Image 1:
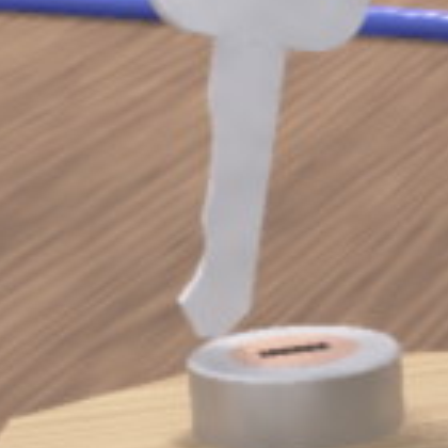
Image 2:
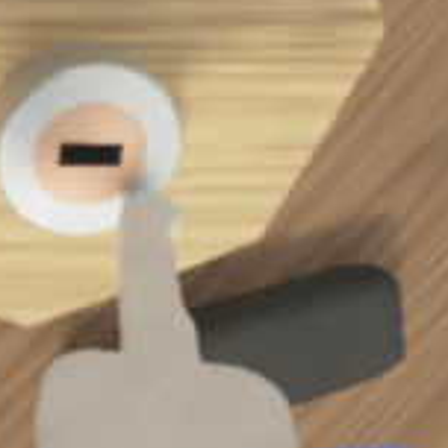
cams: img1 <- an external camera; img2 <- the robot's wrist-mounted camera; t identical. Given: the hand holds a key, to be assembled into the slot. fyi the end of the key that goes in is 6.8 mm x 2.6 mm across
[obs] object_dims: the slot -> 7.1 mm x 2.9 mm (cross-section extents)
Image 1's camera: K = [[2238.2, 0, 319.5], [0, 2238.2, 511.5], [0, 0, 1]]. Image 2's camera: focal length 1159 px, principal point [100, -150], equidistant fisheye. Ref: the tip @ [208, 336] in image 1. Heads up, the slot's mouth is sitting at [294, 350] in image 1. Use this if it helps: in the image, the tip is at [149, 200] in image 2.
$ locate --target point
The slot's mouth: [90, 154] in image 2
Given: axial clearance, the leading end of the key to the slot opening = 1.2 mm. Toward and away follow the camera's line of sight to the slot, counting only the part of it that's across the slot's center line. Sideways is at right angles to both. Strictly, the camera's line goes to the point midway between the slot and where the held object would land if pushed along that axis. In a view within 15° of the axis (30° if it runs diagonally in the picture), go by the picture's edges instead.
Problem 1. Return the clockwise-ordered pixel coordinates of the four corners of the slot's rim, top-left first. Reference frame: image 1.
[254, 351], [324, 342], [333, 348], [263, 358]
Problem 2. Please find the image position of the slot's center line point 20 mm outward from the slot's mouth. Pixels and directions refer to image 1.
[280, 144]
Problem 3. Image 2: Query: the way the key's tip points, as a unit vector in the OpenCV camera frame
[0.00, -0.28, 0.96]
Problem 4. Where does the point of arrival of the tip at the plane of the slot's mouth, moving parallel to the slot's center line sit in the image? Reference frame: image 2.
[146, 195]
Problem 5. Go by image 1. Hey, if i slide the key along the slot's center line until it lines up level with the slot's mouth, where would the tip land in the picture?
[209, 348]
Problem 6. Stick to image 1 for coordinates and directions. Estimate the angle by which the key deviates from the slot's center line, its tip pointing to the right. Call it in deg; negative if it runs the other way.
-12
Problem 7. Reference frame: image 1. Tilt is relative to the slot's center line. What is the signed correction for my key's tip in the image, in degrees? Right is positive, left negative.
12°
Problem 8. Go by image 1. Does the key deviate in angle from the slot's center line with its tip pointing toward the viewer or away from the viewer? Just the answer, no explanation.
toward
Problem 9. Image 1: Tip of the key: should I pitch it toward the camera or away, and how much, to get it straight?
Away, 9°
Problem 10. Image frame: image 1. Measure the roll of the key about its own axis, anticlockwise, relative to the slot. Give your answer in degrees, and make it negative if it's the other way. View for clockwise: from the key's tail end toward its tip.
-3
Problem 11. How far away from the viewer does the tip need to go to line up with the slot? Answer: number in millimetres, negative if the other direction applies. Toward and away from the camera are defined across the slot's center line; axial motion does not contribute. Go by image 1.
-3.2
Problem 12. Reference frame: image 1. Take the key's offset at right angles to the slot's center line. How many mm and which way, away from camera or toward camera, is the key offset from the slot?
3.2 mm away from the camera.
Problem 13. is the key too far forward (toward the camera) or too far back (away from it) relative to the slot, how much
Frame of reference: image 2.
too far back, 8.3 mm
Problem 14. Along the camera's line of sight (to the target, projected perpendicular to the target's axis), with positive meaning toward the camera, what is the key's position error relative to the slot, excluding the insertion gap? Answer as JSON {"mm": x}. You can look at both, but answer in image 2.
{"mm": -8.3}
